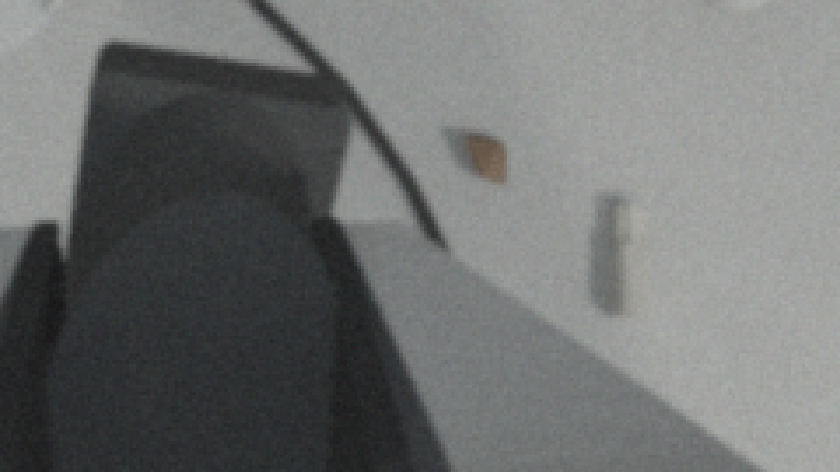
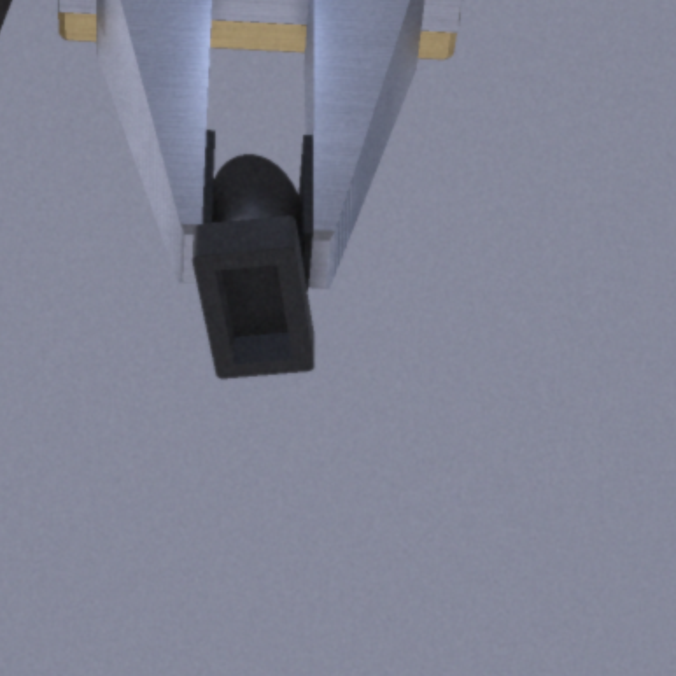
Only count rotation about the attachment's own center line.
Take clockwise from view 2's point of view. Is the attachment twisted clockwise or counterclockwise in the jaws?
Counterclockwise
